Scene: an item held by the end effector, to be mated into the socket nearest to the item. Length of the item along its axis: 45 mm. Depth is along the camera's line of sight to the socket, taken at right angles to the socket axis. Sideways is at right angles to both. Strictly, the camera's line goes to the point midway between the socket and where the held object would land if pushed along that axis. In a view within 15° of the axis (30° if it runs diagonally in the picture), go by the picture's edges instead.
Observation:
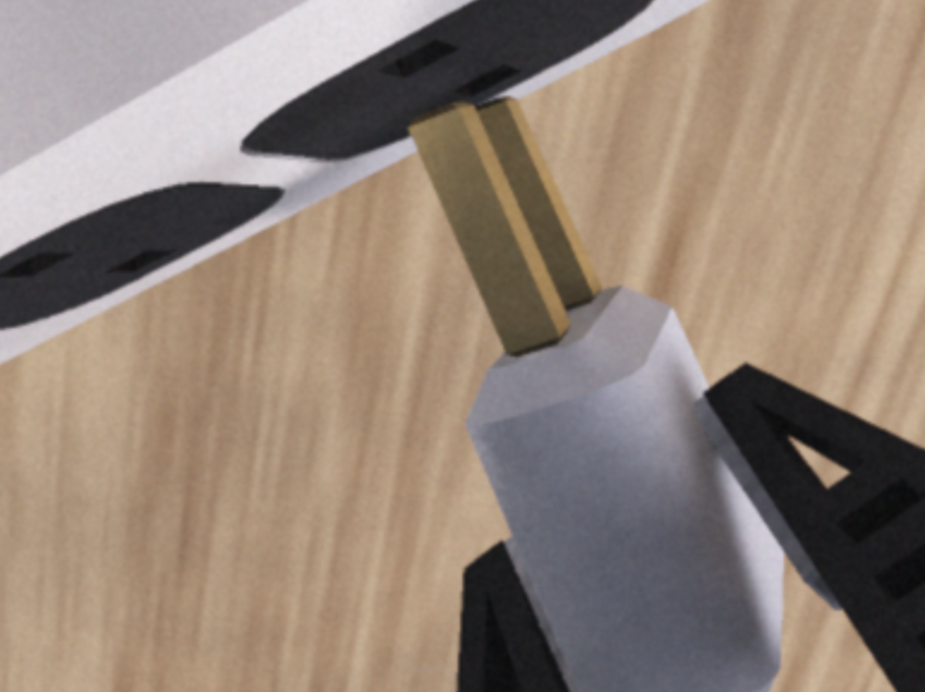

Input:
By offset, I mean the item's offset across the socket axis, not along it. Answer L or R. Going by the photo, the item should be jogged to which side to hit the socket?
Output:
R
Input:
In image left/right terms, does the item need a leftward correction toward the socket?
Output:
No
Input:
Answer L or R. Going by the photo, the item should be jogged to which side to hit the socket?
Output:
R
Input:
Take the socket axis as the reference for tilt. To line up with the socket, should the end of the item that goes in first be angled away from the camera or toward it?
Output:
away
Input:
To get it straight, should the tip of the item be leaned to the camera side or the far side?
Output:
Lean it 7° to the far side.
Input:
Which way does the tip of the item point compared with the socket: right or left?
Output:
Right
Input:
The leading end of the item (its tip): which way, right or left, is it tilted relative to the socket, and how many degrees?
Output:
Right, 4°
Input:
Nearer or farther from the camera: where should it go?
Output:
farther
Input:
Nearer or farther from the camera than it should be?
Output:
nearer
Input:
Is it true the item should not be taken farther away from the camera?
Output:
No
